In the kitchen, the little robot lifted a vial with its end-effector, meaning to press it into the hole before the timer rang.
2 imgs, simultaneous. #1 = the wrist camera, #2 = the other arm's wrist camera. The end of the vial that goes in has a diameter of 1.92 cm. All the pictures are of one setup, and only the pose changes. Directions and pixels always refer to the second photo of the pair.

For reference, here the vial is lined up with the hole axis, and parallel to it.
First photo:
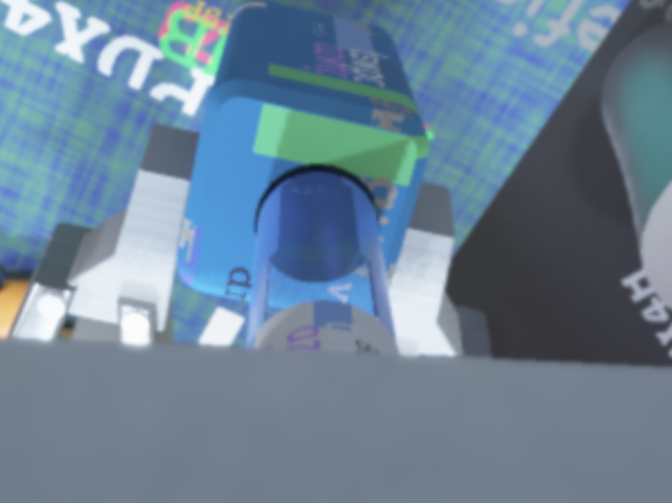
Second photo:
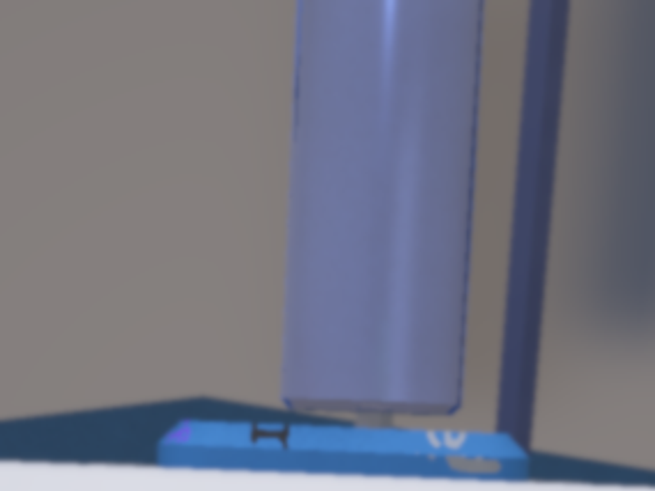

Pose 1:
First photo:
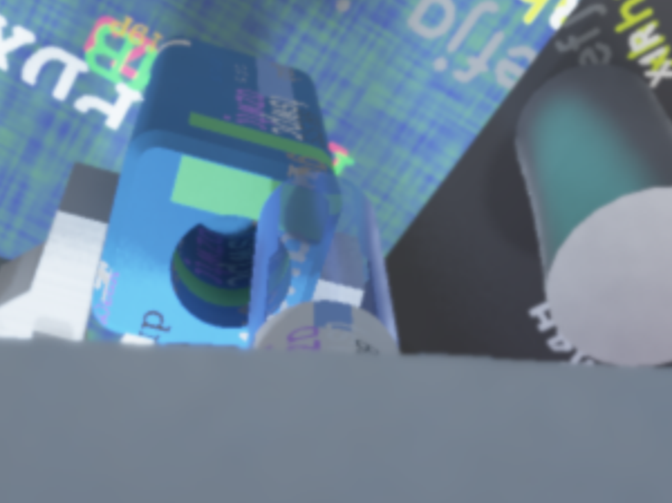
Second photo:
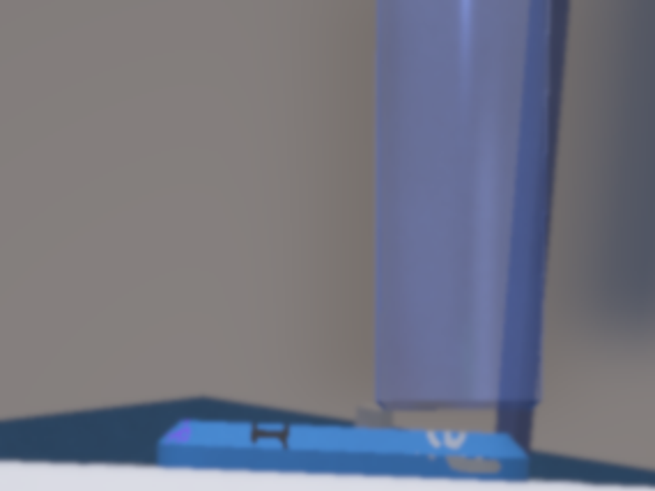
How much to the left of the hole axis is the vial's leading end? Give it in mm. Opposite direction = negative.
-9.6
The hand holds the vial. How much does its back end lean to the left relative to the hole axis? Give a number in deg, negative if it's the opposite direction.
3
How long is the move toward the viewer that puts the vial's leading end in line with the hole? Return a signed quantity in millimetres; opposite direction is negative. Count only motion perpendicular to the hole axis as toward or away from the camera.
13.4
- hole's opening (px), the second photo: [369, 428]
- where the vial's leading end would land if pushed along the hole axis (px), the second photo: [456, 432]
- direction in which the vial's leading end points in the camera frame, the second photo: [0.01, 0.99, 0.11]

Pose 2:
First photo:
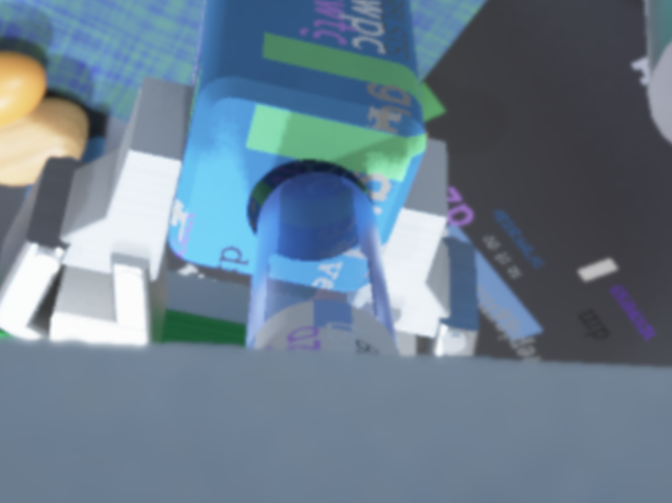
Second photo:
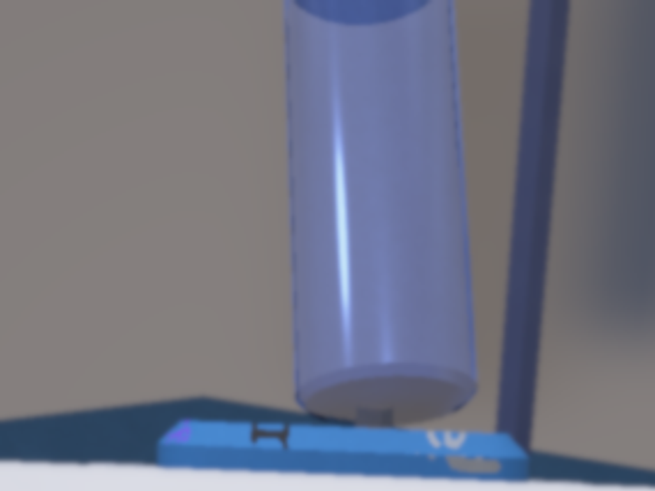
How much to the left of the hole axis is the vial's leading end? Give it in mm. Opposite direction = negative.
-1.6
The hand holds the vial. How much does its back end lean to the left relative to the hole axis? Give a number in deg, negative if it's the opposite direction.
5
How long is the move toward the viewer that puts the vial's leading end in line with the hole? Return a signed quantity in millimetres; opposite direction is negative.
-0.7
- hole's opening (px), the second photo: [369, 428]
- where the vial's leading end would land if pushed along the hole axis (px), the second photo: [384, 429]
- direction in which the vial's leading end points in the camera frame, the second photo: [0.03, 0.98, -0.19]
